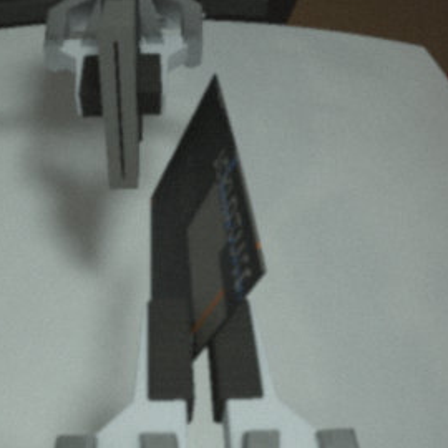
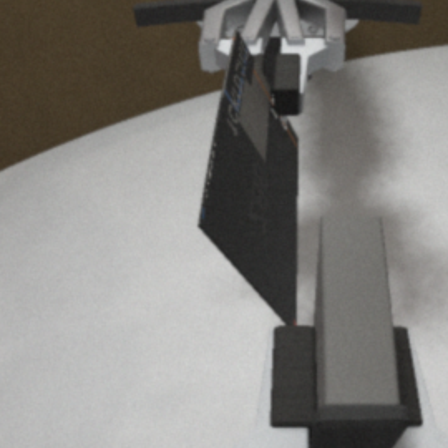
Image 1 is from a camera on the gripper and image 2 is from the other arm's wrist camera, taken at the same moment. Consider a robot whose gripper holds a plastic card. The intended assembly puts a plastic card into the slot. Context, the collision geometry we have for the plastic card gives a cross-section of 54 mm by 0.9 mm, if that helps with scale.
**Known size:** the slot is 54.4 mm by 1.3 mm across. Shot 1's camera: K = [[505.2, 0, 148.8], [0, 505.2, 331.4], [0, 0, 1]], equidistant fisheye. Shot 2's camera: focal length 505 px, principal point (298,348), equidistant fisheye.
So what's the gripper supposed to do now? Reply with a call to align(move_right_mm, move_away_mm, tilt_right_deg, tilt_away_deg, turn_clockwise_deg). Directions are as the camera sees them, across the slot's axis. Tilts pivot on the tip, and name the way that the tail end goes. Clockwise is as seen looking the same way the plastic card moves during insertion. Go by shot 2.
align(20.2, -6.1, 0, 0, -22)
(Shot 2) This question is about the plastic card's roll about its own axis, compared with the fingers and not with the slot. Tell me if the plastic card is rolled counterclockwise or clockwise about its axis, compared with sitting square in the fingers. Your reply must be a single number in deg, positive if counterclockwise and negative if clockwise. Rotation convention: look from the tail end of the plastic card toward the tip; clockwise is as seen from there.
-22
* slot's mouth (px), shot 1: (119,114)
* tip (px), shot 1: (180,140)
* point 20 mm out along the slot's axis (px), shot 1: (117,144)
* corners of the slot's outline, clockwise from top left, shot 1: (113,44), (117,43), (125,176), (121,176)
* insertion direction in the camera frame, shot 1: [-0.01, -0.79, 0.61]
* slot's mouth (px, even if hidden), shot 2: (338,305)
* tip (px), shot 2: (254,289)
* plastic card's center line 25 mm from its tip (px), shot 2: (259,213)
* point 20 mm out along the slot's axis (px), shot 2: (335,237)
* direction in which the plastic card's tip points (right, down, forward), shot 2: [-0.01, 0.90, -0.43]
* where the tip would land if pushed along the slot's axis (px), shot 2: (253,317)
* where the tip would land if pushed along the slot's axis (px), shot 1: (179,128)
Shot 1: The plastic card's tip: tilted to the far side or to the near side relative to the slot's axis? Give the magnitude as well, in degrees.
0°
